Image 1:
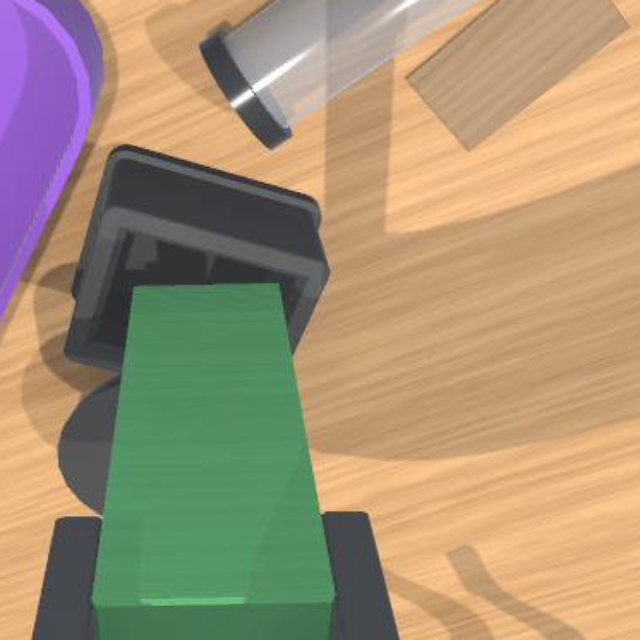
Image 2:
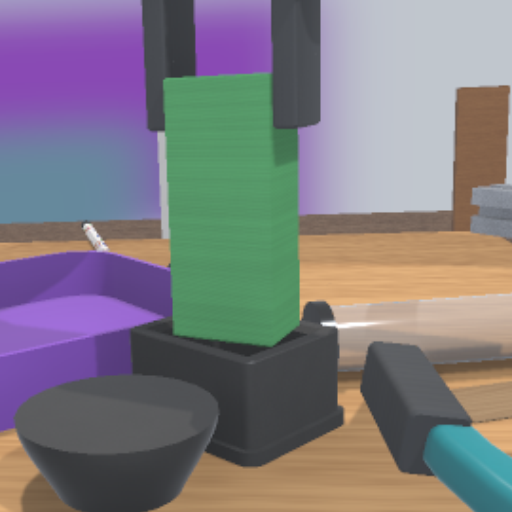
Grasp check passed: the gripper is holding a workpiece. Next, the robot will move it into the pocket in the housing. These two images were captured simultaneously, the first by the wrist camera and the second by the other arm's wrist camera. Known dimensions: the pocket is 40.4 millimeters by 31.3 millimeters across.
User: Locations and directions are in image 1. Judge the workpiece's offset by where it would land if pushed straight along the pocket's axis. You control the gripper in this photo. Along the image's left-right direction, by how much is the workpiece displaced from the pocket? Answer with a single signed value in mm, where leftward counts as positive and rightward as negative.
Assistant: -3.2 mm
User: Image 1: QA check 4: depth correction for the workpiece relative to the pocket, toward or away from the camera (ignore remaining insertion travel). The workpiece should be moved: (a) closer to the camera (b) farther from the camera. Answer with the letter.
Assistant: a
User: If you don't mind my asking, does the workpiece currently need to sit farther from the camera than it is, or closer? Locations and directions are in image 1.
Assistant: closer
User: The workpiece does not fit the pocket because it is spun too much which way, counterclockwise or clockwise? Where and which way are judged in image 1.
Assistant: counterclockwise
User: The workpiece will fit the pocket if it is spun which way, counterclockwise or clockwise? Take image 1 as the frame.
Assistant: clockwise
